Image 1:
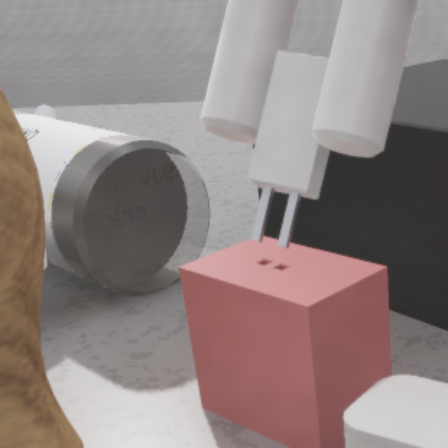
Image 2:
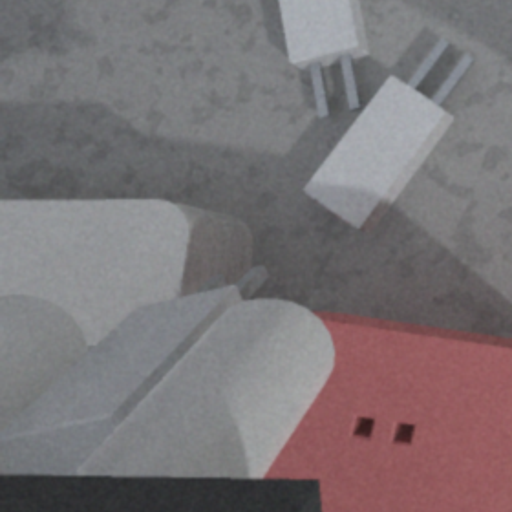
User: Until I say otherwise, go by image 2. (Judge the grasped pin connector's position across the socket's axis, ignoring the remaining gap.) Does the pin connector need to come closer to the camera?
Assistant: Yes.

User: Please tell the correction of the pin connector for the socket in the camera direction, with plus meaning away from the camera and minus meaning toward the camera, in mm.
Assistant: -13 mm

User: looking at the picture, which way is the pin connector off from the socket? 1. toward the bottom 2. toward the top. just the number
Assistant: 2

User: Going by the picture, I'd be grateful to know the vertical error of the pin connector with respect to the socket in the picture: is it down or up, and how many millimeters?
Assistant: Up, 19 mm

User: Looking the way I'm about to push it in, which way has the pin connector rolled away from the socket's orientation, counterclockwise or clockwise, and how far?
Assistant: Counterclockwise, 22.1°.

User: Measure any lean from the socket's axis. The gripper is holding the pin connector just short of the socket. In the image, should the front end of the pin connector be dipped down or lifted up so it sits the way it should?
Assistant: down

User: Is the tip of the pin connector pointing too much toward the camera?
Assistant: Yes

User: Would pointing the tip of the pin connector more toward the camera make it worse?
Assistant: Yes

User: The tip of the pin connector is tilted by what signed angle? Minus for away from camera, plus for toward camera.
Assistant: +3.5°

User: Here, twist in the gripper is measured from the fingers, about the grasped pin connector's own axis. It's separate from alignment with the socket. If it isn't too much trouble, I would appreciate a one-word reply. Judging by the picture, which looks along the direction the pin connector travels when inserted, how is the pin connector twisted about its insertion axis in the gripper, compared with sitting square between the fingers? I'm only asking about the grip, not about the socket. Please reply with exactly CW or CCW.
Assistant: CCW

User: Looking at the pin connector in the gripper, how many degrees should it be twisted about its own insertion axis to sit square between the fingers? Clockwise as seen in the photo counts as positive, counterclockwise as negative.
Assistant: 14.7°

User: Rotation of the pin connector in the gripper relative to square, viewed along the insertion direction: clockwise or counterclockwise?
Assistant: Counterclockwise
